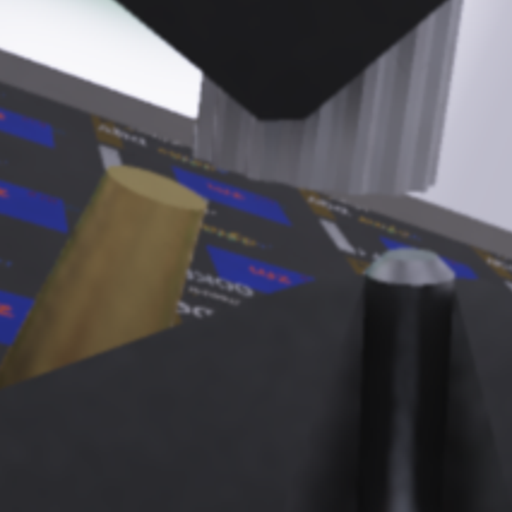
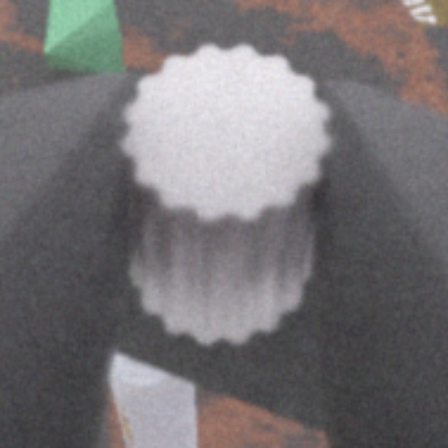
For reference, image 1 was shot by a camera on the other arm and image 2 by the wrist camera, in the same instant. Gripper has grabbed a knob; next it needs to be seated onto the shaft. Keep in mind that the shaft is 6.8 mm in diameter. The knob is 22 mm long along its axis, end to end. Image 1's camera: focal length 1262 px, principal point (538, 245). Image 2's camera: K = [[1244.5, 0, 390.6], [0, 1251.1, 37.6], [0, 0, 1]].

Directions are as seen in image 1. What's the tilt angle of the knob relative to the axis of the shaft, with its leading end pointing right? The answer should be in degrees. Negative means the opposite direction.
-6
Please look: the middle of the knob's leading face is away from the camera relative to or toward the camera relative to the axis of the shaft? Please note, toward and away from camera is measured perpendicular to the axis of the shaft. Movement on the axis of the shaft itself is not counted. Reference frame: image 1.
Toward
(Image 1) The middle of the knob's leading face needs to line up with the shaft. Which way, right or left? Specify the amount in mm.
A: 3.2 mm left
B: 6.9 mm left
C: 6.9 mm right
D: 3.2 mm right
C
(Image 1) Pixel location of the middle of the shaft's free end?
(410, 254)
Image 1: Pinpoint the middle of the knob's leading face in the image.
(315, 167)
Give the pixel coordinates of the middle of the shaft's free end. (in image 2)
(128, 214)
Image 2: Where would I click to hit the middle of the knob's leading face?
(221, 261)
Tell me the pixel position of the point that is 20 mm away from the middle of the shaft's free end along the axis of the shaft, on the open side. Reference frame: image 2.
(113, 118)
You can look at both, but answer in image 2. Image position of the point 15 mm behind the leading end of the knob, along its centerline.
(225, 173)
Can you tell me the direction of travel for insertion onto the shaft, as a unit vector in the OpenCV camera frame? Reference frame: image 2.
[-0.12, 0.53, 0.84]
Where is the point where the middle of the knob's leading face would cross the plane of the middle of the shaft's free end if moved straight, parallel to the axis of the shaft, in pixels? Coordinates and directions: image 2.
(221, 293)
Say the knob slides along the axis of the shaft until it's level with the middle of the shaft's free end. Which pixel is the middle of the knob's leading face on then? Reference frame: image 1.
(312, 285)
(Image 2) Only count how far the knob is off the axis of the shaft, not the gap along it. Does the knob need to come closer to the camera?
No.
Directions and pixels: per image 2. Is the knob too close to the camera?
Yes.
